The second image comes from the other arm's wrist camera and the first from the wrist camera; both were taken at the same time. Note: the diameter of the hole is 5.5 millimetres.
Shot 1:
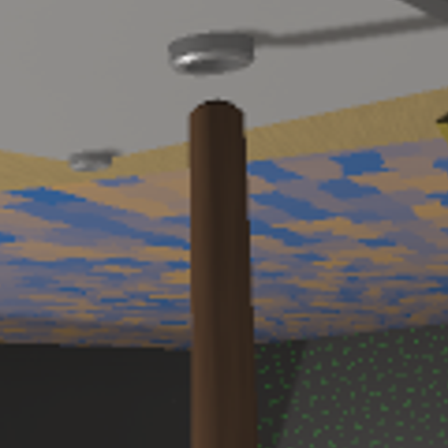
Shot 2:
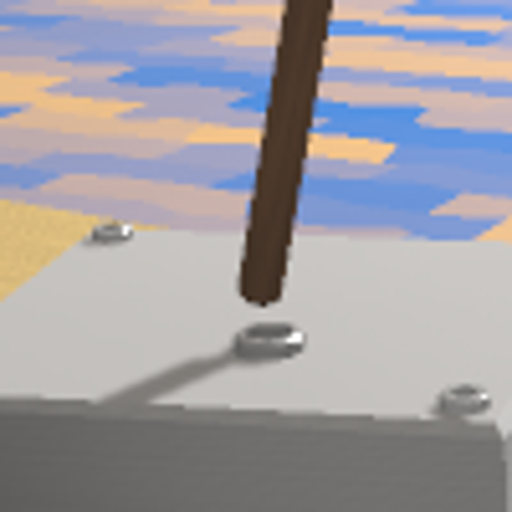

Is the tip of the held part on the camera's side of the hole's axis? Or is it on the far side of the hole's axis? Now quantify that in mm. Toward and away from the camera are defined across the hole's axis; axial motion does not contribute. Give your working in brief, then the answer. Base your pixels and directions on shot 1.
Shot 1: leading end at (216, 108), hole at (212, 66)
Shot 2: leading end at (258, 298), hole at (268, 331)
Let g be the gap along the axis, d the offset away from shot 1's camera, and s the offset to the right in shot 1
s ≈ 0.0 mm
In shot 1 it looks 3.9 mm out along the axis: 0.97 g + 0.23 d = 3.9
In shot 2 it looks -0.9 mm across the axis (right is positive): -0.65 d - 0.76 s = -0.9
Solving: g = 3.7 mm, d = 1.4 mm
=> far side, 1.4 mm
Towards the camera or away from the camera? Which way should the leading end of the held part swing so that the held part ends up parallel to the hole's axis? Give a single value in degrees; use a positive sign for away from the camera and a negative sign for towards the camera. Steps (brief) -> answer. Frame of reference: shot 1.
If it were straight, the held part would be seen about 78° from end-on
It's seen about 64° from end-on
Its tail end leans 78 - 64 = 14° towards the camera, so its leading end points away from the camera
=> -14
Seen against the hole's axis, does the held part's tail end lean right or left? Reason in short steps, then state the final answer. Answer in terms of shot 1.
Leading end at (216, 108)
20 mm back along its center line: (222, 331)
If it were straight, that would be at (238, 341)
The difference has a component of 14.6 px left
At about 11.8 px/mm, that's 14.6 / 11.8 = 1.2 mm
Its tail end leans asin(1.2 / 20) = 3° that way, so its leading end points right
=> left
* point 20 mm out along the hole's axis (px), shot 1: (234, 295)
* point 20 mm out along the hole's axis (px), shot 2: (257, 162)
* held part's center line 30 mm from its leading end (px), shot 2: (299, 54)
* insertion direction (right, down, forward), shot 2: [0.06, 0.96, 0.29]
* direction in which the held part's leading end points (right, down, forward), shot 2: [-0.16, 0.89, 0.42]
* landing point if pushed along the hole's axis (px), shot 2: (260, 329)
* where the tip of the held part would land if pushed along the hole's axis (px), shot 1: (212, 69)
